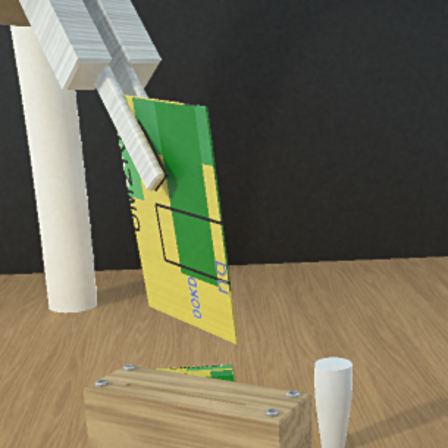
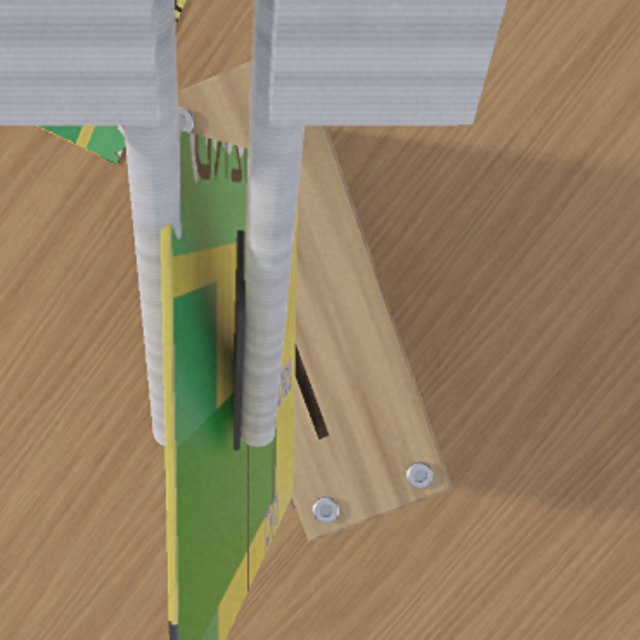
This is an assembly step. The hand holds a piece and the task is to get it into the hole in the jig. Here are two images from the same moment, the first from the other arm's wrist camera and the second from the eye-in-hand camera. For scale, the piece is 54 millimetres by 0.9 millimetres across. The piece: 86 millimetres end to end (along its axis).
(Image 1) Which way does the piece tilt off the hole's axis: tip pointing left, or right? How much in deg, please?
right, 5°

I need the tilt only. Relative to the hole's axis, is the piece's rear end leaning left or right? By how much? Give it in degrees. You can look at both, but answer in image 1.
left, 5°

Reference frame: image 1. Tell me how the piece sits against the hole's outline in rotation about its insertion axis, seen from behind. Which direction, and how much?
Clockwise, 21 degrees

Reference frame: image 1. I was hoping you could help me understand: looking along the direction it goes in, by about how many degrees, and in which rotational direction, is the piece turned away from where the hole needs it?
21° clockwise

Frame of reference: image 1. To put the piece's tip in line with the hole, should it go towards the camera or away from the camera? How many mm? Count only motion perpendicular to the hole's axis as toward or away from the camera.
away, 2.3 mm

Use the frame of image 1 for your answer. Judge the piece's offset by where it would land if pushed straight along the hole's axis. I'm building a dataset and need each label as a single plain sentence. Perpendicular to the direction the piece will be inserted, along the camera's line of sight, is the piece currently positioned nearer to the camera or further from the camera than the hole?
It is positioned nearer to the camera.

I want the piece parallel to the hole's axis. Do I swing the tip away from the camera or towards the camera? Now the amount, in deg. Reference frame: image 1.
towards, 9°
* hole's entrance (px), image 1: (184, 394)
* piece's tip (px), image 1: (191, 324)
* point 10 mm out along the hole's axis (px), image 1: (182, 370)
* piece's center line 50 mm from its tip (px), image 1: (171, 201)
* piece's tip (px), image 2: (292, 335)
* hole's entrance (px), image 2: (274, 303)
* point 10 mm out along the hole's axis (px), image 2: (276, 305)
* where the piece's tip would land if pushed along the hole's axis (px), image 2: (285, 327)
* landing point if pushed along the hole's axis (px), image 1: (195, 395)
